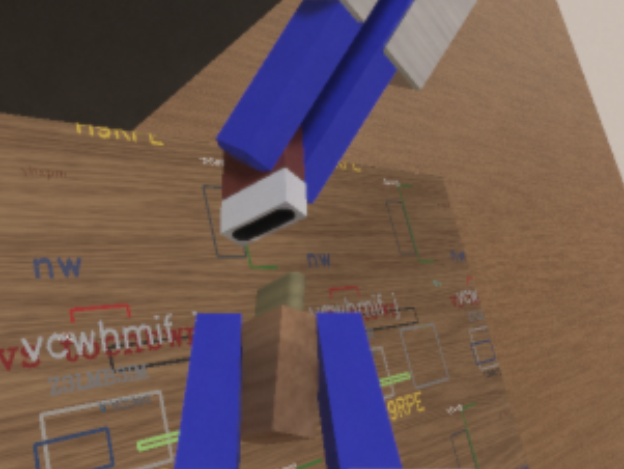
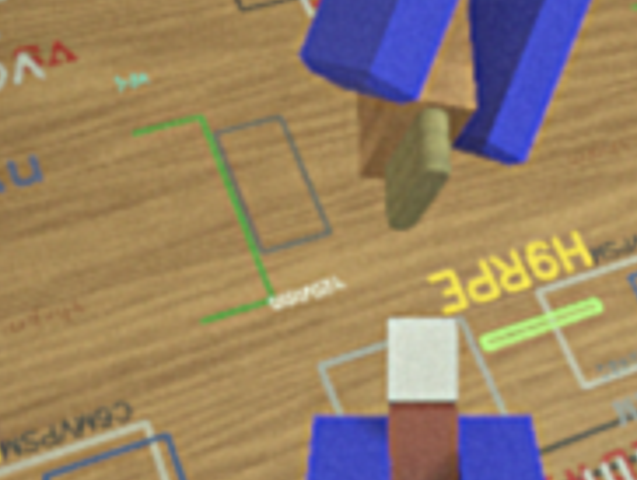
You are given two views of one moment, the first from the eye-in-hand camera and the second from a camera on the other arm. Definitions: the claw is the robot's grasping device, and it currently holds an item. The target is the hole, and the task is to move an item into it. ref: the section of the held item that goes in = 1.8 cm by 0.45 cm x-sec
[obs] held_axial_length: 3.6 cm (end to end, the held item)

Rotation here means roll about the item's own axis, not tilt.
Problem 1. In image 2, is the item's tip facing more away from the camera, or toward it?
toward

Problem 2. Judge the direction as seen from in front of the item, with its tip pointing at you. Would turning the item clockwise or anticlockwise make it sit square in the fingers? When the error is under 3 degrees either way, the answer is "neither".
clockwise

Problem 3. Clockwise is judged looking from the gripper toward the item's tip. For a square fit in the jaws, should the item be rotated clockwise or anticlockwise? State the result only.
anticlockwise

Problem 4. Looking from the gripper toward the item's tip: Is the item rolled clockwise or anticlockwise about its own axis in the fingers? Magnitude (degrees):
clockwise, 30 degrees
